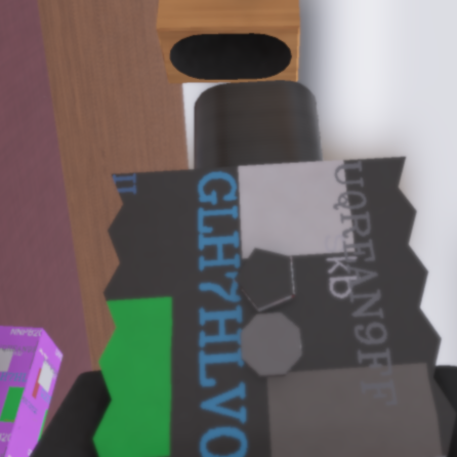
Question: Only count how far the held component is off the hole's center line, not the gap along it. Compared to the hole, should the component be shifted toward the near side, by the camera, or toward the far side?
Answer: Toward the far side, 2.0 mm.
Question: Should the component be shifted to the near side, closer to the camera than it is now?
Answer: No
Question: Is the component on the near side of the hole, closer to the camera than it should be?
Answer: Yes
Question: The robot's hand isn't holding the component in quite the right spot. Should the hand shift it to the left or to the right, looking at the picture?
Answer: It should shift it to the left.
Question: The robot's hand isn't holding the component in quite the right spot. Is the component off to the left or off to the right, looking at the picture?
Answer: It's off to the right.
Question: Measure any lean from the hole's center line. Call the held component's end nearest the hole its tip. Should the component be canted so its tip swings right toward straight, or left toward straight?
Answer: Right
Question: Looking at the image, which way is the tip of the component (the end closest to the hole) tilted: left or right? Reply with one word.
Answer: left
